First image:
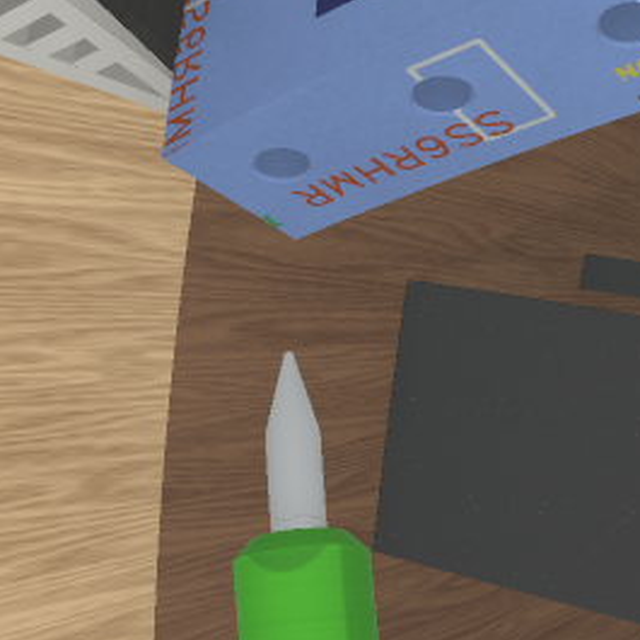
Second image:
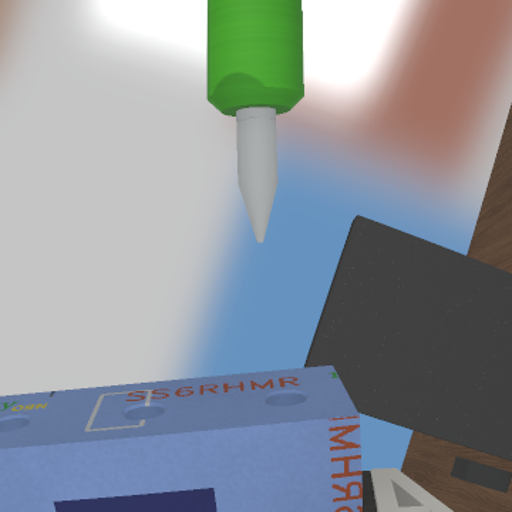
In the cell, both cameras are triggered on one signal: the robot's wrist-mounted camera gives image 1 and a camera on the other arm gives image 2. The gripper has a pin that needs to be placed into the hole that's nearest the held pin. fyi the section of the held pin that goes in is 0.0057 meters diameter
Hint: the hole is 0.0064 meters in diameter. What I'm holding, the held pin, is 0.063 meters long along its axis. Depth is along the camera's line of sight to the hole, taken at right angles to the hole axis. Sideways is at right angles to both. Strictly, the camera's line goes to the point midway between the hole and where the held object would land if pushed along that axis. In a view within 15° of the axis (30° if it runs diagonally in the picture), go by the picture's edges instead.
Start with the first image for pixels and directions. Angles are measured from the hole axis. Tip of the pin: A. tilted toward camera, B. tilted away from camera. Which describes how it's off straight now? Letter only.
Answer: A

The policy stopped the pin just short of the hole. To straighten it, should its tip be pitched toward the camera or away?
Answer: Its tip should be pitched away from the camera.

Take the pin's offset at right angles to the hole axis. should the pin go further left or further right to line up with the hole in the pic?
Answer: further left

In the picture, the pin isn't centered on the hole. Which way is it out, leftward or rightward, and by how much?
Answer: Rightward, 1.8 mm

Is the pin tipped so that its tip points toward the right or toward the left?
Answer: Its tip points toward the left.

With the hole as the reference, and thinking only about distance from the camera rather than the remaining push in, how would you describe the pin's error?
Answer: Closer to the camera than the target

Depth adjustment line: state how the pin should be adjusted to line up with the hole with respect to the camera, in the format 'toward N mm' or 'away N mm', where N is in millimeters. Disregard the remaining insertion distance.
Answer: away 1.3 mm
